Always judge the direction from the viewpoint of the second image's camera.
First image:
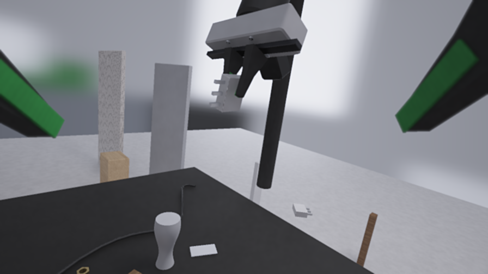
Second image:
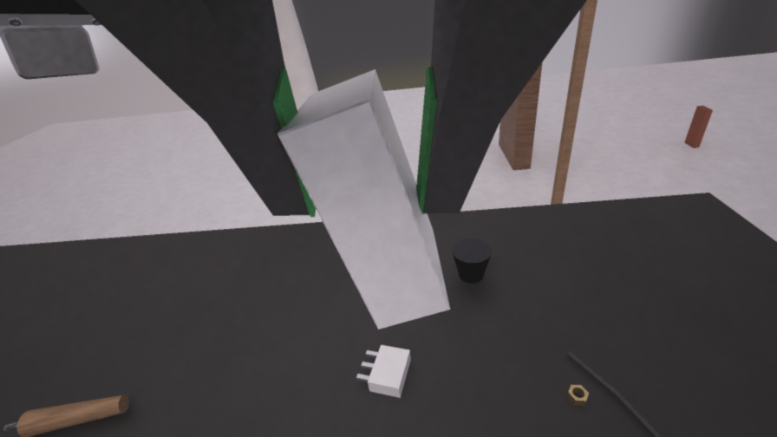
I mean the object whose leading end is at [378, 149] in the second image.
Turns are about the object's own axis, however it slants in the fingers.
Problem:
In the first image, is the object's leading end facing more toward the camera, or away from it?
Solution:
toward

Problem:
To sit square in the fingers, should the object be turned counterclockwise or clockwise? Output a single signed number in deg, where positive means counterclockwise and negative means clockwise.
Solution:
-19.3
